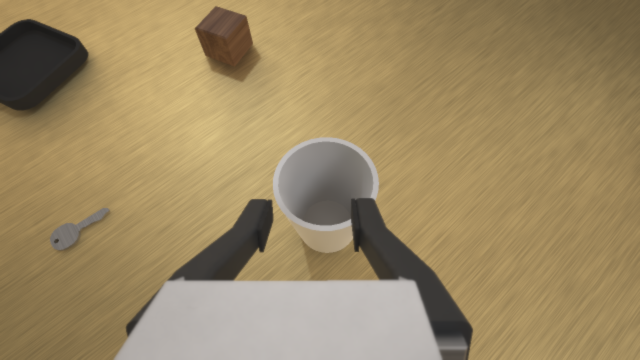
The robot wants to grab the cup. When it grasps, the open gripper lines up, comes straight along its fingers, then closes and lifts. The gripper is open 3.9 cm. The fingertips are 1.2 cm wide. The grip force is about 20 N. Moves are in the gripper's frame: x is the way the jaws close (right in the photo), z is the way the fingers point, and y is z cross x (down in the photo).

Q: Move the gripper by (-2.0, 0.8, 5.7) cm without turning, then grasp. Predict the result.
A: It's held firmly, and lifts cleanly.
